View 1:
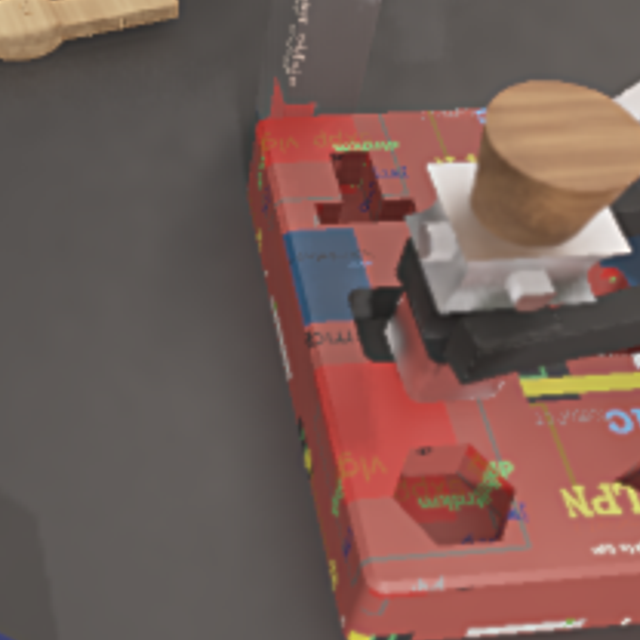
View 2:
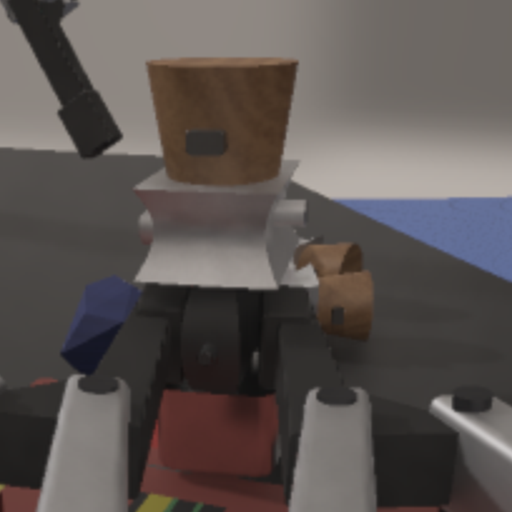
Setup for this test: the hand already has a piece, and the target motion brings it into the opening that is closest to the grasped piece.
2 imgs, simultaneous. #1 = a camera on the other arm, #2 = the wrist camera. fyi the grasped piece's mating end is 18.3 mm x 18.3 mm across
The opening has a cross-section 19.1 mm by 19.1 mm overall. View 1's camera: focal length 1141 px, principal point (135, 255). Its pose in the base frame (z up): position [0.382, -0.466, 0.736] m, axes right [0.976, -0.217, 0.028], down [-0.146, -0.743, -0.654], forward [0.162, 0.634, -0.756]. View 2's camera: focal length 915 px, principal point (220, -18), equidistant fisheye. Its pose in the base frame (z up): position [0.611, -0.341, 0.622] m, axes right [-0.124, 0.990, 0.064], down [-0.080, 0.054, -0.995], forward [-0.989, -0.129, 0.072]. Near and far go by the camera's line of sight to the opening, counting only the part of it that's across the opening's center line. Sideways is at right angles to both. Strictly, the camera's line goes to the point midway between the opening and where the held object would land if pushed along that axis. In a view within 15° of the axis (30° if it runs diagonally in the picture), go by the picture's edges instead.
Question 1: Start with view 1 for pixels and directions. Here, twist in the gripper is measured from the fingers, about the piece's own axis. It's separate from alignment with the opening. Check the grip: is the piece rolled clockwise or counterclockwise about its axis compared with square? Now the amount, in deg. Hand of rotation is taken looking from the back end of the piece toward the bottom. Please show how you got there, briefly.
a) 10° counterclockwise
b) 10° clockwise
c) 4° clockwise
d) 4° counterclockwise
Across its bottom, its midline runs from (397, 365) to (482, 358)
Square in the fingers, that would run from (399, 371) to (479, 352)
So it's rolled about 10° clockwise
Final answer: b

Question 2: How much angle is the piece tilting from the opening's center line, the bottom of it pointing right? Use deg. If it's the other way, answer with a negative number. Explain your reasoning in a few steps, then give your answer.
Bottom at (439, 361)
50 mm back along its center line: (535, 192)
If it were straight, that would be at (511, 179)
The difference has a component of 26.3 px right
At about 6.56 px/mm, that's 26.3 / 6.56 = 4.0 mm
Its back end leans asin(4.0 / 50) = 5° that way, so its bottom points left
Final answer: -5

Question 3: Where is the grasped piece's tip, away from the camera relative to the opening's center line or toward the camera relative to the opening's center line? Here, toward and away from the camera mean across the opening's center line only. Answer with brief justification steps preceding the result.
View 1: bottom at (439, 361), opening at (401, 322)
View 2: bottom at (225, 448), opening at (299, 461)
Let g be the gap along the axis, d the offset away from view 1's camera, and s the offset to the right in view 1
s ≈ 9.4 mm
In view 1 it looks -4.8 mm out along the axis: 0.64 g + 0.77 d - 0.02 s = -4.8
In view 2 it looks 1.1 mm out along the axis: 0.9 g - 0.26 d - 0.34 s = 1.1
Solving: g = 2.5 mm, d = -8.0 mm
Final answer: Toward

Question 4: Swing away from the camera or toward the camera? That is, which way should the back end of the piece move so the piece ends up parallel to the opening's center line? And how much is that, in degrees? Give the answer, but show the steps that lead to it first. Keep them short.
If it were straight, the piece would be seen about 39° from end-on
It's seen about 38° from end-on
Its back end leans 39 - 38 = 1° toward the camera, so its bottom points away from the camera
Final answer: 1° away
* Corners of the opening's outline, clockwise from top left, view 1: (344, 288), (435, 283), (461, 358), (365, 364)
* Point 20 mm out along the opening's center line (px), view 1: (423, 257)
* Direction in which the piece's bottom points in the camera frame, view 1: [-0.09, 0.61, 0.79]
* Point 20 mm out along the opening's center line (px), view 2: (310, 351)
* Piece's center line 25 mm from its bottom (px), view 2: (224, 307)
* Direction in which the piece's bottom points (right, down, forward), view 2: [0.01, 1.00, -0.03]
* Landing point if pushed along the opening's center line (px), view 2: (224, 461)
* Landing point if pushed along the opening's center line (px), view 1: (437, 369)

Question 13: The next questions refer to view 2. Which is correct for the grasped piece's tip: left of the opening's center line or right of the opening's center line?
Left
